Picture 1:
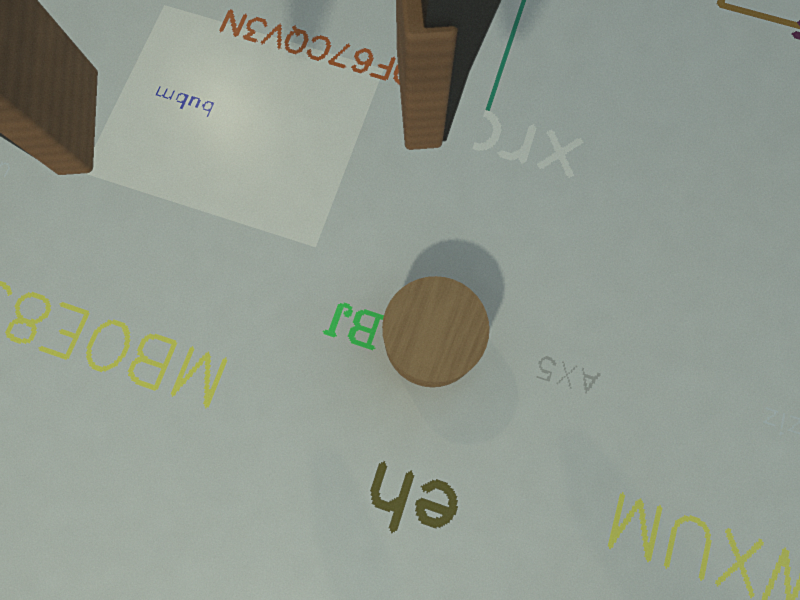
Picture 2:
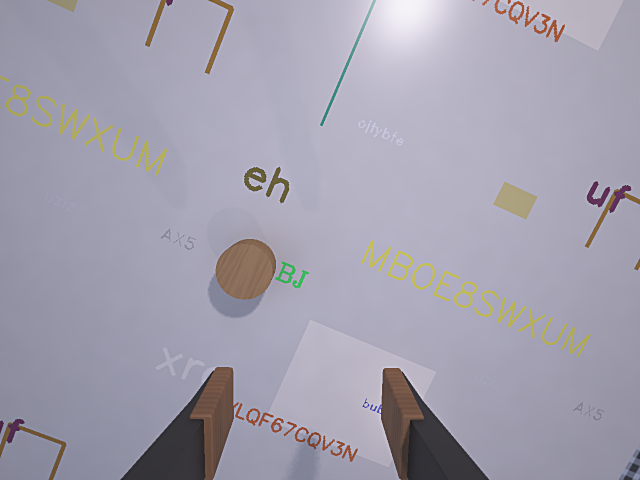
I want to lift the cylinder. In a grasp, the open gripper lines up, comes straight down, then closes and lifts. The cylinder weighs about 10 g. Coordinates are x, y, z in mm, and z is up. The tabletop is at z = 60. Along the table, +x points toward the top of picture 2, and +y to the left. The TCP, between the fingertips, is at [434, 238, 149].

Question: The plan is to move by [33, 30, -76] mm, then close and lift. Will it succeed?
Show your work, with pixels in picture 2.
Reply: Open fingertips: [206, 269] and [307, 270]
Their height above the table: 14 mm
Way in: clear.
The fingers overlap it by 8 mm from their tips.
Width at the pads: 30 mm
Once gripped, the pads press on it head-on.
Weight: about 10 g
Center of mass: [247, 268], 0 mm horizontally from the middle of where it's gripped
The pads can hold that.
Answer: Yes.
